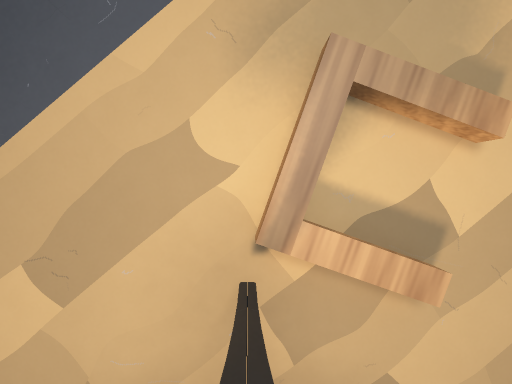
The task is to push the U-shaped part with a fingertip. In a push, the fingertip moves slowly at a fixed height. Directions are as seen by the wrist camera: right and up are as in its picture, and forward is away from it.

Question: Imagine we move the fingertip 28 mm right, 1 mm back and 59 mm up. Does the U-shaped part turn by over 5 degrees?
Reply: Yes.

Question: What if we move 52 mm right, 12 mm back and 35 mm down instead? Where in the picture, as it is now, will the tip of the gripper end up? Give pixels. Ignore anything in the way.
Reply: (349, 362)

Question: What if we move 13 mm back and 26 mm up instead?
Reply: (246, 241)

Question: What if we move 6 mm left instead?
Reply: (236, 284)

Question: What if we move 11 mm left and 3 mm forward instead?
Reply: (228, 282)
